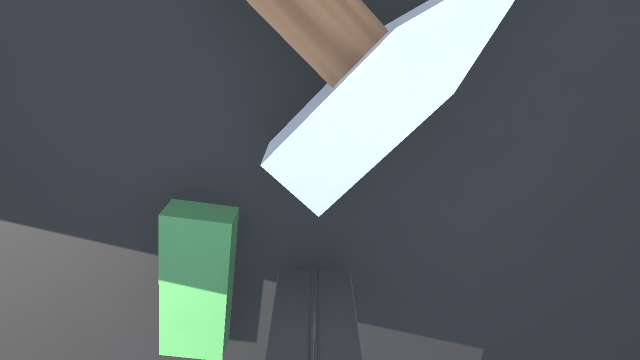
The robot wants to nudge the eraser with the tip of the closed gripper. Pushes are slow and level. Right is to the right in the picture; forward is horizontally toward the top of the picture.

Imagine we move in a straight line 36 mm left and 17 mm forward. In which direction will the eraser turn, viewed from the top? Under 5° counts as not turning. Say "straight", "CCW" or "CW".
CCW
